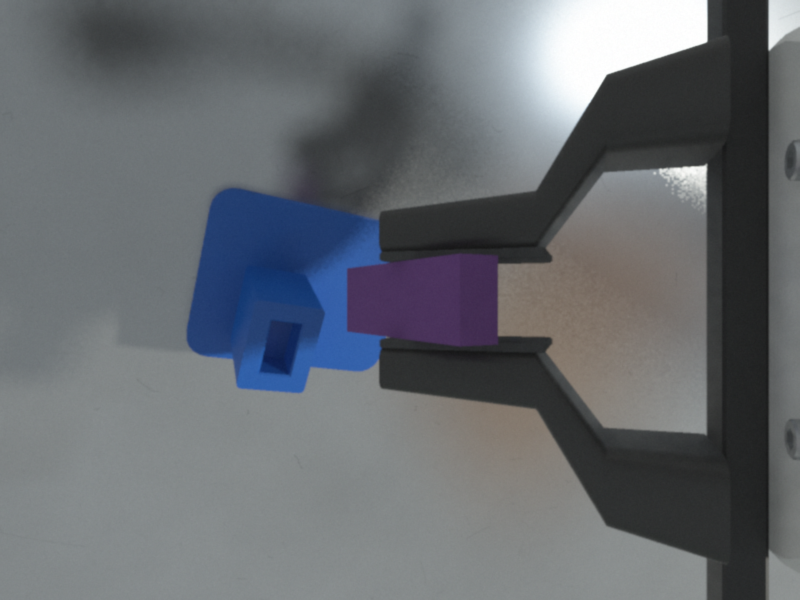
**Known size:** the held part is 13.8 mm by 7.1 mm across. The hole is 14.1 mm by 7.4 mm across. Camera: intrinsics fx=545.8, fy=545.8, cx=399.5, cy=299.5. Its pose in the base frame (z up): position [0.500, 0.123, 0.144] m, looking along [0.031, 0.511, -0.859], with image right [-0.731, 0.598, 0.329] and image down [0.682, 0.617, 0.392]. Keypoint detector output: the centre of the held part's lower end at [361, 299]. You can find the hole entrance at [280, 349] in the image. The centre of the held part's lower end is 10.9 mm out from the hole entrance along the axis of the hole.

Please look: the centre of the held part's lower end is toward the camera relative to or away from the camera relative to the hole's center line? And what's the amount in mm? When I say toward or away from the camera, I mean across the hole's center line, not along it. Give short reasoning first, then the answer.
Tip at [361, 299], hole at [280, 349]
Gap along the axis ≈ 10.9 mm
Pushed straight in, it lands at [349, 281]
Its miss has a component of 32.3 px toward the camera
Scale that way ≈ 3.72 px/mm
Offset = 32.3 / 3.72 = 8.7 mm
Answer: 8.7 mm toward

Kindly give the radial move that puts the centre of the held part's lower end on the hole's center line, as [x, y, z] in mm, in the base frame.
[23.1, 0.6, 0.0]

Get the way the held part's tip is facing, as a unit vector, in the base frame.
[0.38, 0.16, -0.91]

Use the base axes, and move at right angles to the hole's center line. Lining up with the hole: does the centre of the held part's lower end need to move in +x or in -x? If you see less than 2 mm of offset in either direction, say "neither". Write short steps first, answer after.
Move right ≈ -21.4 mm, along [-0.94, 0.35, 0.00]
Move away from the camera ≈ 8.7 mm, along [0.35, 0.94, 0.00]
x: -21.4 × -0.94 + 8.7 × 0.35 = 23.2 mm
Answer: +x

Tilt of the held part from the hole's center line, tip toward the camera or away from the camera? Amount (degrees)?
17 degrees away

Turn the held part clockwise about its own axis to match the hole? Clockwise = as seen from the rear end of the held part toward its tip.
Yes

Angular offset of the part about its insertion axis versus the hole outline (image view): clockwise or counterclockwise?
counterclockwise

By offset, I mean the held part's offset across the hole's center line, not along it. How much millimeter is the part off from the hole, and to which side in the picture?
21.4 mm to the right

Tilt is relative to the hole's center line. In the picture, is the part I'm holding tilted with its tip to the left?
Yes

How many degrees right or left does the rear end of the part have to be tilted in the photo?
17° left.

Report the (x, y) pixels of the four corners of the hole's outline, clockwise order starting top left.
[271, 320], [302, 324], [289, 375], [259, 373]

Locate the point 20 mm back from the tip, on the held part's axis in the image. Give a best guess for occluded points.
[405, 299]

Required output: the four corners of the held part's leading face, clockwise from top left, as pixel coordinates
[346, 268], [376, 269], [376, 330], [346, 331]

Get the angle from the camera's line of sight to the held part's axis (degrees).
24

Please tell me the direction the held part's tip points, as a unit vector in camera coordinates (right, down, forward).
[-0.48, 0.00, 0.88]

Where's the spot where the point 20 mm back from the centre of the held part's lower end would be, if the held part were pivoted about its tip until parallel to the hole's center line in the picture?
[390, 341]
